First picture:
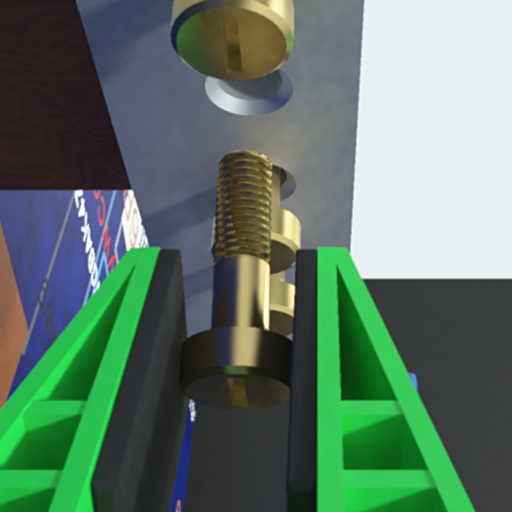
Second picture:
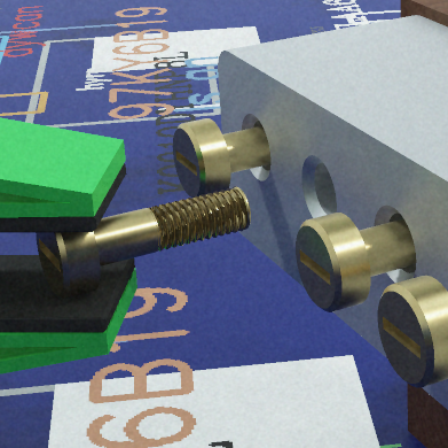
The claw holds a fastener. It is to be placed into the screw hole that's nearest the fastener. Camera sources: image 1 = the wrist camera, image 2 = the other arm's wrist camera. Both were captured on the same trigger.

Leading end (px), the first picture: [244, 163]
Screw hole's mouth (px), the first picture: [249, 88]
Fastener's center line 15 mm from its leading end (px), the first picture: [241, 286]
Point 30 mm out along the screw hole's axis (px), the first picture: [238, 322]
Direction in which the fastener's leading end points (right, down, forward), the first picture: [-0.01, -0.88, 0.48]
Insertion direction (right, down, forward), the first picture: [0.00, -0.87, 0.50]
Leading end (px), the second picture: [241, 208]
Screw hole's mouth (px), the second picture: [318, 191]
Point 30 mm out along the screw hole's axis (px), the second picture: [108, 242]
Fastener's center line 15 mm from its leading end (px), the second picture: [136, 233]
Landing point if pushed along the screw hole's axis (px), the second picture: [316, 190]
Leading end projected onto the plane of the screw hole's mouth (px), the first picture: [248, 84]
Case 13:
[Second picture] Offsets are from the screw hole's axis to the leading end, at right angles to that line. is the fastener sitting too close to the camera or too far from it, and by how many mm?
too far from the camera, 0.8 mm
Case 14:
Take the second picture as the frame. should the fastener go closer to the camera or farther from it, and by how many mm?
closer to the camera, 0.8 mm
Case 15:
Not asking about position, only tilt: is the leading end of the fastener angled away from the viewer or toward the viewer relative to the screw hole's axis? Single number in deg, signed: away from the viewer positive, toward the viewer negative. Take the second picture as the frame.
1
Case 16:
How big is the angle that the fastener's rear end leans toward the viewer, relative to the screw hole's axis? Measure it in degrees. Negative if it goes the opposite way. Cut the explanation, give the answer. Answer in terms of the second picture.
1
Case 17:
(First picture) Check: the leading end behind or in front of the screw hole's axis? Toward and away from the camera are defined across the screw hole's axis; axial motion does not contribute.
In front
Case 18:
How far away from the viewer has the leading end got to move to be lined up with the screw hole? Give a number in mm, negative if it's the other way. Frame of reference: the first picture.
0.8
